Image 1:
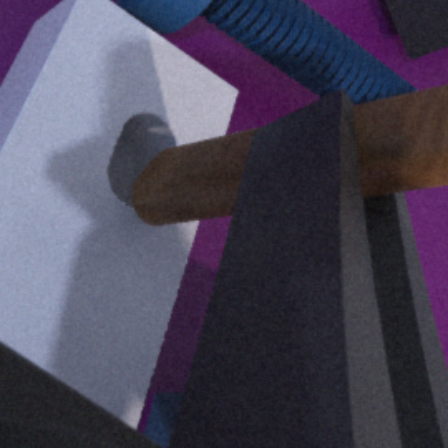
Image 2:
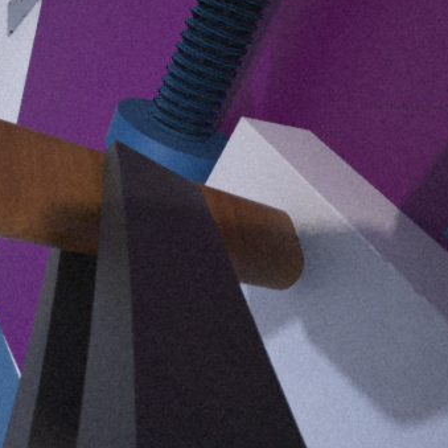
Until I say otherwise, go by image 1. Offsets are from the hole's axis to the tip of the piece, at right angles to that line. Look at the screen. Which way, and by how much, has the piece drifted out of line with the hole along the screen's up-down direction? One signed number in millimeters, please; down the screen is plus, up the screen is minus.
+6.4 mm
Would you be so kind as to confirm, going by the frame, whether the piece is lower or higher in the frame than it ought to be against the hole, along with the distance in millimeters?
Lower, 6.4 mm
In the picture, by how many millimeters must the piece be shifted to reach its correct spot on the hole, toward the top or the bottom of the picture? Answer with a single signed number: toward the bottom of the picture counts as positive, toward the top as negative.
-6.4 mm
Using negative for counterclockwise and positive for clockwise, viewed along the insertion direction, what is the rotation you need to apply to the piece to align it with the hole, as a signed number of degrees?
-22°
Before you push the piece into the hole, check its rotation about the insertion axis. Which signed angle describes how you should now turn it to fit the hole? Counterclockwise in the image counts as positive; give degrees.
+22°
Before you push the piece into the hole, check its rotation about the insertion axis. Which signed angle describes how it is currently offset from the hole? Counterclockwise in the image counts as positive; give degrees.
-22°
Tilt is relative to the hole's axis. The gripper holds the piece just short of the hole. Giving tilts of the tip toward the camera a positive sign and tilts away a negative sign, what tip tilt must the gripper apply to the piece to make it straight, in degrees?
-7°
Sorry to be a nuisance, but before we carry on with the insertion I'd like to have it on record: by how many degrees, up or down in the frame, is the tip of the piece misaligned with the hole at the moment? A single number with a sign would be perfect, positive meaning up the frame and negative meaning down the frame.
+6°
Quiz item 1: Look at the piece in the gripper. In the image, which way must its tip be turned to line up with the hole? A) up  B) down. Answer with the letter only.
B
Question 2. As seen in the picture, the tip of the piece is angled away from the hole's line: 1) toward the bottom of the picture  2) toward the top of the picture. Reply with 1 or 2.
2
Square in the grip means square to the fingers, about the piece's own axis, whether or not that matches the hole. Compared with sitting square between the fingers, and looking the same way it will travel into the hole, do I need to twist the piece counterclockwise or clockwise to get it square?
counterclockwise
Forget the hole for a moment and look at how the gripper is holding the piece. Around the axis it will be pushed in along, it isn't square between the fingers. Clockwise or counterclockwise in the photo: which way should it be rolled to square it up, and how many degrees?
counterclockwise, 13 degrees
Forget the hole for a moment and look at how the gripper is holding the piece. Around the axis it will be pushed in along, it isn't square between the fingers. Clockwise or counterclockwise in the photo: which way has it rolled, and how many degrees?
clockwise, 13 degrees
